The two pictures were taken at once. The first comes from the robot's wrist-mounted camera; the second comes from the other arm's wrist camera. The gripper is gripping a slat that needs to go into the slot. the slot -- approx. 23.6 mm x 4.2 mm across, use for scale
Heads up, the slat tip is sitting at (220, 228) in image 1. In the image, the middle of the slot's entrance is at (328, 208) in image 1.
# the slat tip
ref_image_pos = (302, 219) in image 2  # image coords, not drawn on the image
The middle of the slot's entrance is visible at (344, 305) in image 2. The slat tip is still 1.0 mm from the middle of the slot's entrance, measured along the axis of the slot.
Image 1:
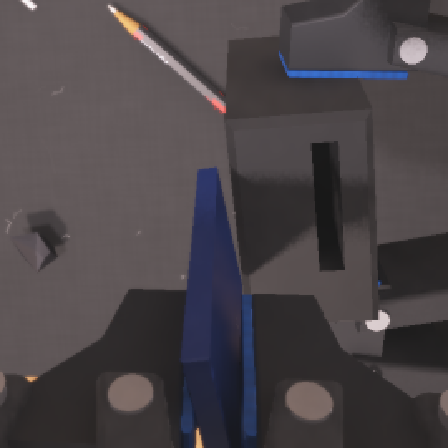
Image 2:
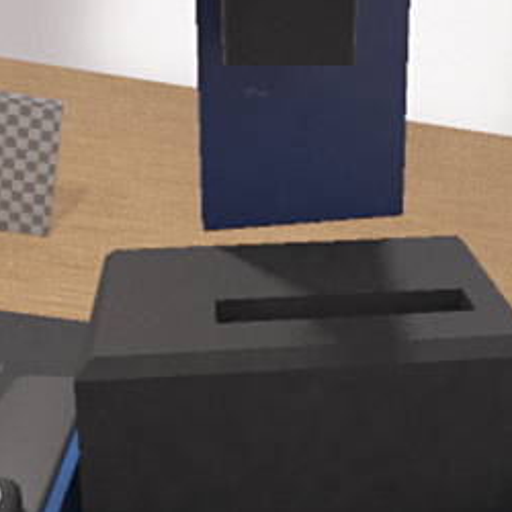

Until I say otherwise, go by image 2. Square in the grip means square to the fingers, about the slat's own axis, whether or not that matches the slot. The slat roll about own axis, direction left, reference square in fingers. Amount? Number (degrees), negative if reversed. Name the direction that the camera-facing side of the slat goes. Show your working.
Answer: Across its tip, its midline runs from (202, 227) to (398, 211)
Square in the fingers, that would run from (202, 218) to (403, 219)
So it's rolled about 11° right
Answer: -11
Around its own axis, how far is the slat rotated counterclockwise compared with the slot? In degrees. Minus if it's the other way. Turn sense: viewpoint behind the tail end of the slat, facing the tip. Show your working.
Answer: Across its tip, its midline runs from (202, 227) to (398, 211)
Matched to the slot, that would run from (202, 223) to (401, 214)
So it's rolled about 5° counterclockwise
Answer: 5
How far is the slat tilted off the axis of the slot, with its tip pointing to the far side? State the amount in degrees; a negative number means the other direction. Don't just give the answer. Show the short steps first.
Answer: If it were straight, the slat would be seen about 66° from end-on
It's seen about 65° from end-on
Its tail end leans 66 - 65 = 1° to the near side, so its tip points to the far side
Answer: 1
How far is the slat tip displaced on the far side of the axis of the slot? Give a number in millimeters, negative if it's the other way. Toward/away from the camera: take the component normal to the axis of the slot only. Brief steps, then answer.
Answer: Image 2: tip at (302, 219), slot at (344, 305)
Image 1: tip at (220, 228), slot at (328, 208)
Let g be the gap along the axis, d the offset away from image 2's camera, and s the offset to the right in image 2
s ≈ -4.3 mm
In image 2 it looks 9.1 mm out along the axis: 0.87 g + 0.49 d + 0.02 s = 9.1
In image 1 it looks -17.4 mm across the axis (right is positive): -0.96 d + 0.29 s = -17.4
Solving: g = 1.1 mm, d = 16.8 mm
Answer: 16.8
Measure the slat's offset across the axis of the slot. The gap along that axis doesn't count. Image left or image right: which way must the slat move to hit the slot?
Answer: Image right
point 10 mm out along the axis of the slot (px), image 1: (337, 247)
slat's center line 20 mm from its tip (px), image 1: (218, 317)
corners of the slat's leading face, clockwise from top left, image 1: (198, 168), (217, 166), (242, 284), (224, 286)
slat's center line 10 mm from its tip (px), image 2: (303, 134)
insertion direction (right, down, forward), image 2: [0.00, 0.97, 0.25]
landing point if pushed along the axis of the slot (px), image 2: (302, 227)
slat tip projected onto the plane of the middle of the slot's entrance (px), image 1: (221, 225)
